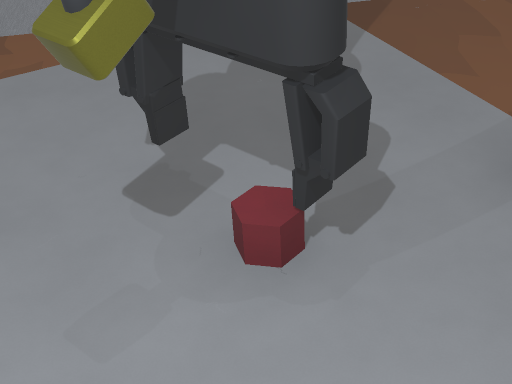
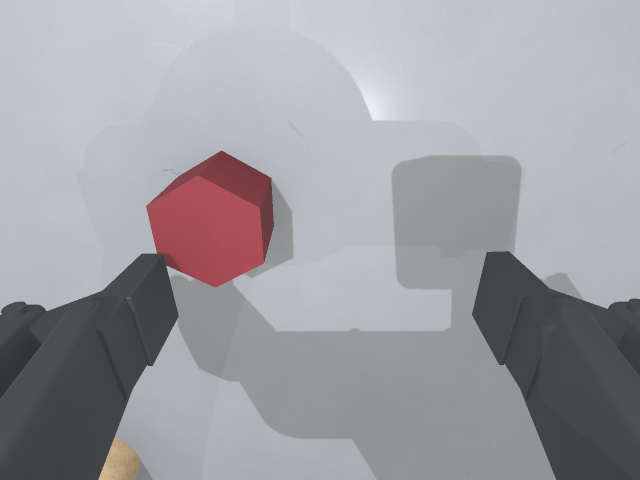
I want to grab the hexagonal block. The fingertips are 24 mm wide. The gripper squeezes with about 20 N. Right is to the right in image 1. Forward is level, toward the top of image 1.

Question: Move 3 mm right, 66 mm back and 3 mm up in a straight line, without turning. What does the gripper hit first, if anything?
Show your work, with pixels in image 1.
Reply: Path of the gripper's tip: (236, 164) to (240, 236)
Height above the table: 29 mm to 32 mm
Nothing is in the way.
Answer: Nothing
